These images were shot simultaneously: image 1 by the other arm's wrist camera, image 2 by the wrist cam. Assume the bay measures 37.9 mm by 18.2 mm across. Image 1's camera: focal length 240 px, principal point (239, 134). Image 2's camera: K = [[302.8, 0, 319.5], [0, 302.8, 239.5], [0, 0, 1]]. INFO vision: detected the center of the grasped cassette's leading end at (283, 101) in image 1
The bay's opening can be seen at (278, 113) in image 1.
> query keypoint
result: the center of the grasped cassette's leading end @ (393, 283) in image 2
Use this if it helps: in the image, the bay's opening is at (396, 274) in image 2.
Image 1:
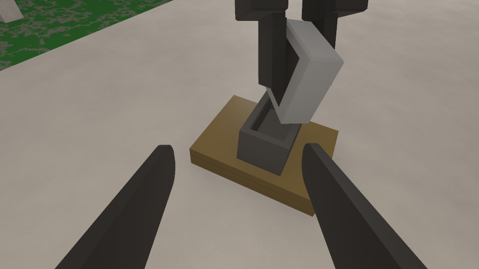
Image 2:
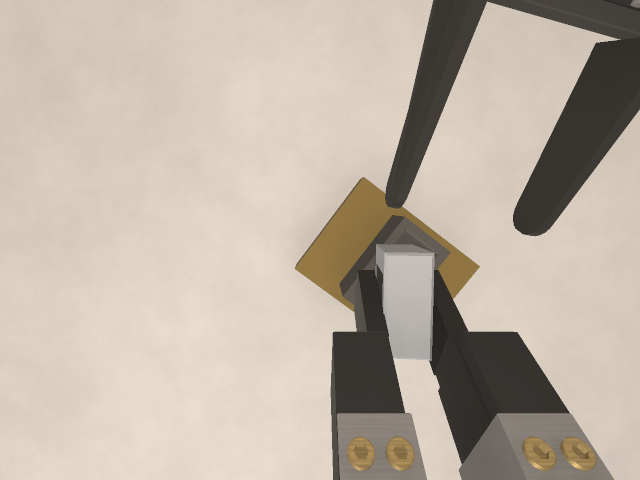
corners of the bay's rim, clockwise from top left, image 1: (274, 91), (302, 100), (283, 140), (251, 128)
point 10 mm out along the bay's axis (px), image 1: (281, 99)
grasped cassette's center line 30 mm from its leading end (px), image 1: (304, 54)
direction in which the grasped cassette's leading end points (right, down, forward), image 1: [-0.19, 0.65, 0.73]
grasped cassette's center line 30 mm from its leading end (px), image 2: (404, 300)
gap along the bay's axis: 5.9 mm
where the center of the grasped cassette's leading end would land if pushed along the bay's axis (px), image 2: (390, 280)
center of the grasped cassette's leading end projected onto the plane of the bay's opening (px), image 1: (281, 109)

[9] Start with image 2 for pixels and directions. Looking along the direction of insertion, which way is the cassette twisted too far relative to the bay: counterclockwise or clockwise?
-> counterclockwise

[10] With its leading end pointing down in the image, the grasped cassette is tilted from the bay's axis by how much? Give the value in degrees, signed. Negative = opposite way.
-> 3

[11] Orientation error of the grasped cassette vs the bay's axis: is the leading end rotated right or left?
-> right

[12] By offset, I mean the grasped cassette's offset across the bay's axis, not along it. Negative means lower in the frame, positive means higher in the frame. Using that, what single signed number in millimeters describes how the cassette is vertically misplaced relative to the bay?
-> -2.7 mm

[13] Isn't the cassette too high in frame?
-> No

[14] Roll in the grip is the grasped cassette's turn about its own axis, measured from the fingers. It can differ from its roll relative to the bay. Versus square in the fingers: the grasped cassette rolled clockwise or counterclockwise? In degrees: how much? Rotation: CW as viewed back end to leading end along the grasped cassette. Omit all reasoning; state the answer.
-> 0°
